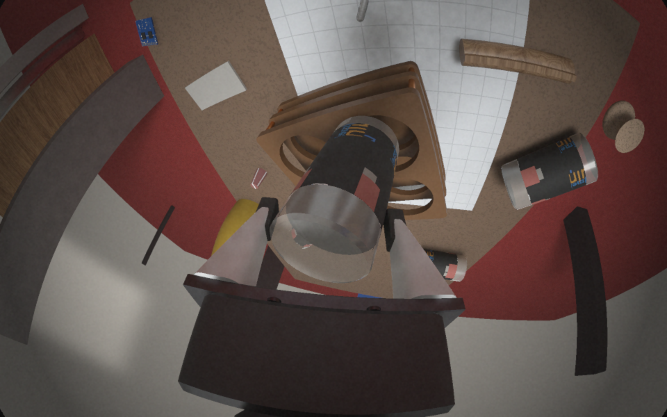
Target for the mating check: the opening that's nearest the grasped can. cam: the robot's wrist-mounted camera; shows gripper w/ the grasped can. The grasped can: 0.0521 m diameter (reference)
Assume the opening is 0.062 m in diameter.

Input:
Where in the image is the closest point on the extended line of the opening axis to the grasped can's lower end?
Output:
[379, 153]

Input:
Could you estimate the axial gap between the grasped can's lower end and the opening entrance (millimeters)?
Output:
7.2

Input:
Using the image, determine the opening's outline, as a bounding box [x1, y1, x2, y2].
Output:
[343, 115, 419, 173]

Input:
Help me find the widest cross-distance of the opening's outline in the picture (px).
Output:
77

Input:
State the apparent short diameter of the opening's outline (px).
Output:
56

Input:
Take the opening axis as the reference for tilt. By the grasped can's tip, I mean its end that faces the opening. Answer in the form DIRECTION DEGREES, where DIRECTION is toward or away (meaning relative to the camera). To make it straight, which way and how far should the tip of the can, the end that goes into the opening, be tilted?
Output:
toward 12

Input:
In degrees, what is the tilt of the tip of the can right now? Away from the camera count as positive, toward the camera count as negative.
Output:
+12°

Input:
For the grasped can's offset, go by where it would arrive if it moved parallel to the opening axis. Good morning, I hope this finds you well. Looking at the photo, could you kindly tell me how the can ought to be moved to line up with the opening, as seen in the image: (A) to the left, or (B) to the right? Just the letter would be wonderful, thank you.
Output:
B

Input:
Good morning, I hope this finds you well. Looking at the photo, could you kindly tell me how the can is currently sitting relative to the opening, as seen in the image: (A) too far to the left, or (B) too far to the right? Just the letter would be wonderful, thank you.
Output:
A

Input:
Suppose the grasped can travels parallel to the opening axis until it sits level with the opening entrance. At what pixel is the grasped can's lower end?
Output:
[367, 139]

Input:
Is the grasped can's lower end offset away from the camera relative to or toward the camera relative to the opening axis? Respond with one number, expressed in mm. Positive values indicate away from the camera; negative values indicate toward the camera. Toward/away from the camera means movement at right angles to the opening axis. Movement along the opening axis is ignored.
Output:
-4.5

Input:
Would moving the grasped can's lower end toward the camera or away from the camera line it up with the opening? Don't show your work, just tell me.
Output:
away

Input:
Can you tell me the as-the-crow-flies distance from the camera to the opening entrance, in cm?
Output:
19.7 cm

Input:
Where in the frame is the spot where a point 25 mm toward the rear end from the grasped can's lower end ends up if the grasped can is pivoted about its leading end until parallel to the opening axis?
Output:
[359, 169]

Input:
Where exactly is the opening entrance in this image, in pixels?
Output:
[380, 147]

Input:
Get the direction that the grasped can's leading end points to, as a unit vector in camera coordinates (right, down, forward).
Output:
[0.31, -0.68, 0.67]

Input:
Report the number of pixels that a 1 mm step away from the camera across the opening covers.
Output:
0.9

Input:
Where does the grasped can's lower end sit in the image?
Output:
[365, 145]
